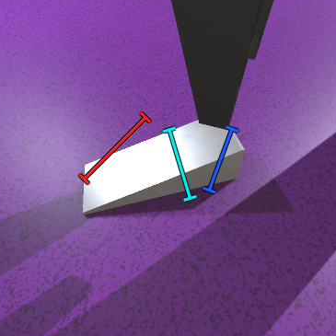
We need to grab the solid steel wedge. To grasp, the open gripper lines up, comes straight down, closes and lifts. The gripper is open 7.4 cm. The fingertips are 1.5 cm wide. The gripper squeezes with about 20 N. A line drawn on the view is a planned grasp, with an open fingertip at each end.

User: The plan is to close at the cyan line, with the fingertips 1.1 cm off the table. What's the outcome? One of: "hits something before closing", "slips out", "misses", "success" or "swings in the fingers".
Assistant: success
